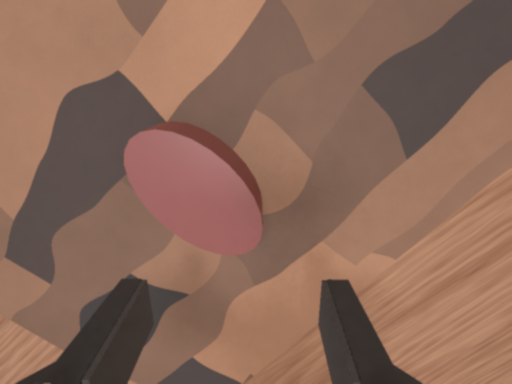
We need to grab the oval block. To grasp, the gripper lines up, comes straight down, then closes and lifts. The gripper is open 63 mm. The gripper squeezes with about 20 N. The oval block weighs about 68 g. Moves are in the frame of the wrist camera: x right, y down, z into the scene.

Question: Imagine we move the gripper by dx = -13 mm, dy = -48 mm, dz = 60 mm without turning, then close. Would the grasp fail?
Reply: Yes.

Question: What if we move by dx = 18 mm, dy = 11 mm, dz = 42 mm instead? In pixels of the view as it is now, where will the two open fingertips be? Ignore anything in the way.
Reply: [215, 294] and [338, 294]
